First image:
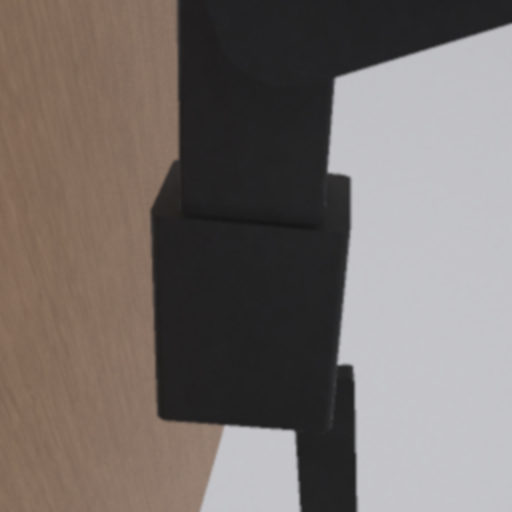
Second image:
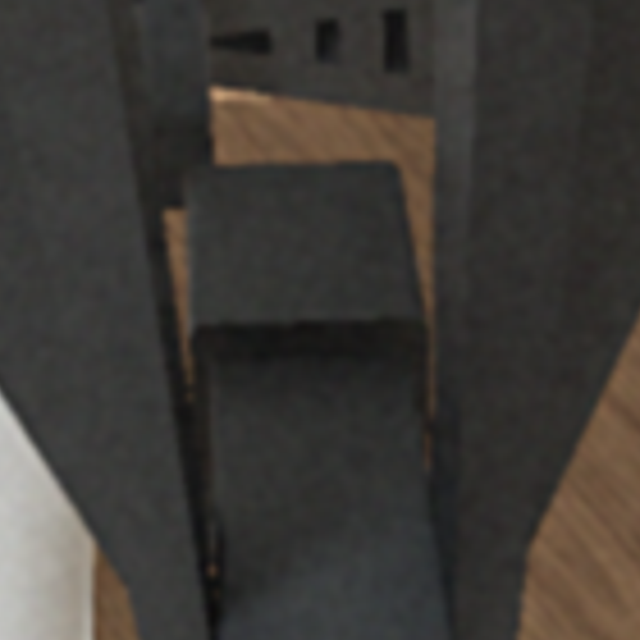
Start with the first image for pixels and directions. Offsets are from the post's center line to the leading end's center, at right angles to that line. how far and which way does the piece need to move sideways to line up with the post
6.3 mm right
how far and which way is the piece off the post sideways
6.3 mm left
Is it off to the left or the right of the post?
left
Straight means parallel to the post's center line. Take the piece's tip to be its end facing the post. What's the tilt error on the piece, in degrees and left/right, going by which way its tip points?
6° left
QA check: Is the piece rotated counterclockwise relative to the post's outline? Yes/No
No
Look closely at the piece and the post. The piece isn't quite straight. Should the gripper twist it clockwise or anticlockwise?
anticlockwise
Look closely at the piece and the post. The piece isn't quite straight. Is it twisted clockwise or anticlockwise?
clockwise
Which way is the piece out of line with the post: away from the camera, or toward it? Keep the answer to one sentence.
It is out of line toward the camera.
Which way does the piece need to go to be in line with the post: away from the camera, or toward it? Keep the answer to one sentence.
It needs to go away from the camera.
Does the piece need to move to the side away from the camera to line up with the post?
Yes
